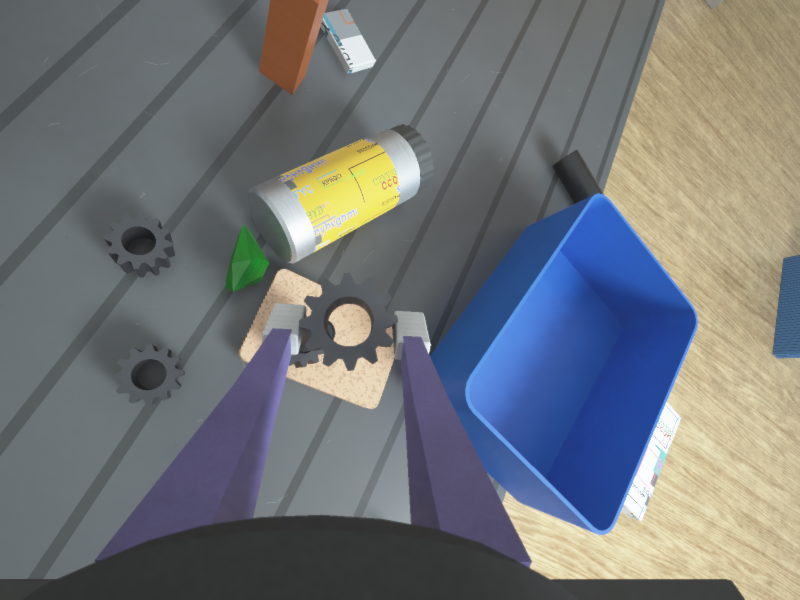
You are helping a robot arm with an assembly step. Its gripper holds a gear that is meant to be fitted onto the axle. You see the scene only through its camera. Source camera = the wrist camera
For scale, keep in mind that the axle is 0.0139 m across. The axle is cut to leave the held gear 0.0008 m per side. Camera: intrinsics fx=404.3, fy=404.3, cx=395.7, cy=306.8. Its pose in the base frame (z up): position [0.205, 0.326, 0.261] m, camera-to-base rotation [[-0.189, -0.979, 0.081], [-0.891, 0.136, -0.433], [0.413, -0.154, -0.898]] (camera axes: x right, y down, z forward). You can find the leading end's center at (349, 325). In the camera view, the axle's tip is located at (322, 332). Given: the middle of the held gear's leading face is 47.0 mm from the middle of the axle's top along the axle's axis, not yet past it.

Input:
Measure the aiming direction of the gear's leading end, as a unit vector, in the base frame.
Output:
[-0.01, -0.32, -0.95]
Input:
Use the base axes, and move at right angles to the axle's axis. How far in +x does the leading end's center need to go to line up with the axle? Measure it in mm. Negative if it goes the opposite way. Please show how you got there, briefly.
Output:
Move right ≈ 1.7 mm, along [-0.21, -0.98, 0.00]
Move down in the image ≈ -2.3 mm, along [-0.98, 0.21, 0.00]
x: 1.7 × -0.21 + -2.3 × -0.98 = 1.9 mm
So: 1.9
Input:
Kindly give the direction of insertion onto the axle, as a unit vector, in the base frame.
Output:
[0.00, 0.00, -1.00]
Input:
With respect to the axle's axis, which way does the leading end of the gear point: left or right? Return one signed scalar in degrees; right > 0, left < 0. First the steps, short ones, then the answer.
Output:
Leading end at (349, 325)
10 mm back along its center line: (349, 323)
If it were straight, that would be at (358, 321)
The difference has a component of 8.9 px left
At about 2.83 px/mm, that's 8.9 / 2.83 = 3.1 mm
Its back end leans asin(3.1 / 10) = 18° that way, so its leading end points right
So: 18
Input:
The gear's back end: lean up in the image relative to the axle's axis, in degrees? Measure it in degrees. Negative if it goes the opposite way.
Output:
-3
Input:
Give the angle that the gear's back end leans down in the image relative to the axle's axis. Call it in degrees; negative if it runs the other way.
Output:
3
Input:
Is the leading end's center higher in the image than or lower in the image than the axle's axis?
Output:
lower
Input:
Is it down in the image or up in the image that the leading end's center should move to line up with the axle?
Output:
up
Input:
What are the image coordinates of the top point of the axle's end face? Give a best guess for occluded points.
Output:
(322, 321)
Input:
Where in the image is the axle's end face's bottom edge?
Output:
(321, 342)
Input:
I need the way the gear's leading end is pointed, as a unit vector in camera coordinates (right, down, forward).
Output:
[-0.10, 0.11, 0.99]
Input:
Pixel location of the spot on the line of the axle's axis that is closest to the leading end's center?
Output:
(354, 319)
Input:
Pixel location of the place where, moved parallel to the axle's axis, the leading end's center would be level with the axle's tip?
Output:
(318, 336)
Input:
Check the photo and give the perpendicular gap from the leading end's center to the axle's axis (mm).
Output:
2.9 mm
